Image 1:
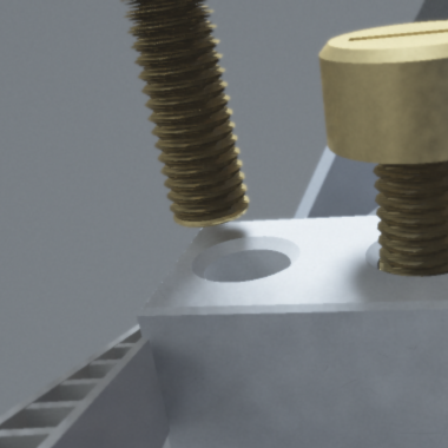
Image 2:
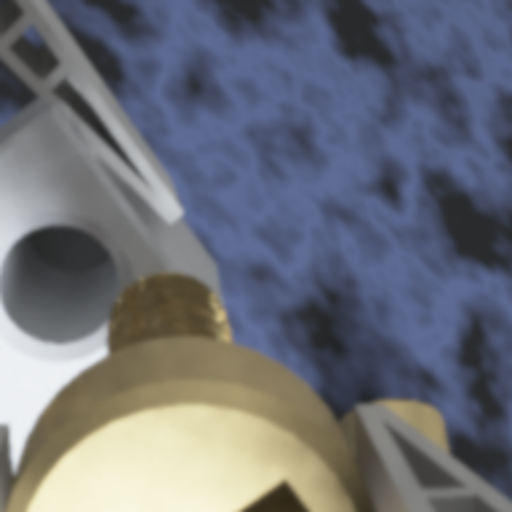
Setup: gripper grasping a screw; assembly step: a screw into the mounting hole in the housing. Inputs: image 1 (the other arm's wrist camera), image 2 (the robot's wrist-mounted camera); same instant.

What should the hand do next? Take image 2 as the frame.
Move the screw 15 mm left and 4 mm up in the image. Then slide it straight in.
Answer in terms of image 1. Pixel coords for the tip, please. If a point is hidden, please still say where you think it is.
(211, 213)
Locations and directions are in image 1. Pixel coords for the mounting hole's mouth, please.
(246, 257)
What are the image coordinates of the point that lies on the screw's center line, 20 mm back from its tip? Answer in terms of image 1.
(190, 114)
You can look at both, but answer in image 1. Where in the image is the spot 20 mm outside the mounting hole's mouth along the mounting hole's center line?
(228, 153)
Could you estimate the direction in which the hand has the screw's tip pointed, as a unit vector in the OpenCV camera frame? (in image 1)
[0.13, 0.88, 0.46]
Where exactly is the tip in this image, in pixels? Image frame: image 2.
(168, 328)
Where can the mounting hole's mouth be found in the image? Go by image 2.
(57, 288)
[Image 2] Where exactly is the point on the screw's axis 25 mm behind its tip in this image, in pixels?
(172, 376)
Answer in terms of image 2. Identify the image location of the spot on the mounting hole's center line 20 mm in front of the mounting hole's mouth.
(47, 325)
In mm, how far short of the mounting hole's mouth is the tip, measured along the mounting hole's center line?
5 mm
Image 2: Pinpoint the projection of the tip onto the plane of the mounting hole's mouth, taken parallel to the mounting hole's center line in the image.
(168, 320)
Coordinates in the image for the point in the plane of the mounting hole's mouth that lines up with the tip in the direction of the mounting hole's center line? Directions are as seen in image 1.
(215, 234)
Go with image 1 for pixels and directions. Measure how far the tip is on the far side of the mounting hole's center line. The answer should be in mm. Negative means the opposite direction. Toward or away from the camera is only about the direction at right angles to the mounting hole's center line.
15
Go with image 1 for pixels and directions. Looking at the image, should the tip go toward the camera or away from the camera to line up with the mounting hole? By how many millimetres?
15 mm toward
